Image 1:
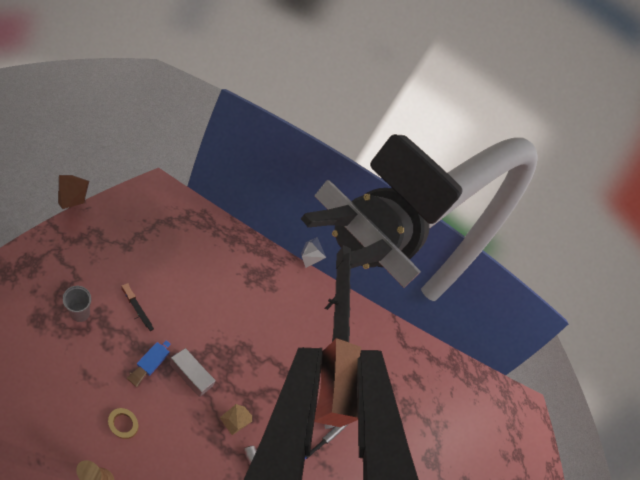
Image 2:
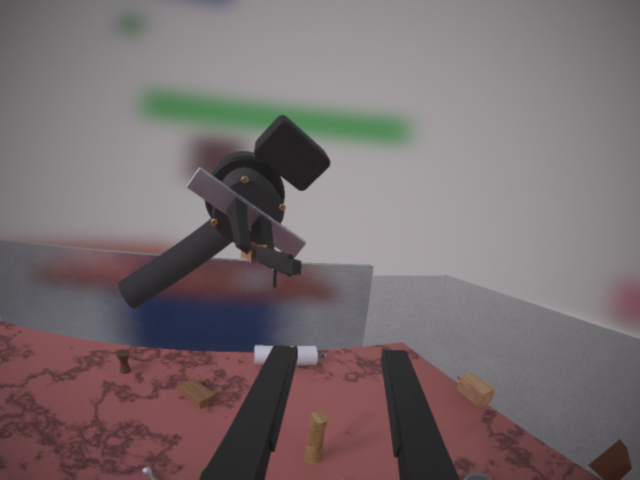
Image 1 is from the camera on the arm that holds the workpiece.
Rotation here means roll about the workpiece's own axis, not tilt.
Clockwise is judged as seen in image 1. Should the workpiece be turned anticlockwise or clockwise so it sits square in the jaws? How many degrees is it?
29.3 degrees anticlockwise

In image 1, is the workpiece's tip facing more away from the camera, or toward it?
away

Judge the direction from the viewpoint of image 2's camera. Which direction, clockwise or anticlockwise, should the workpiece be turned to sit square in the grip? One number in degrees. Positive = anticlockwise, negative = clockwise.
-29.3
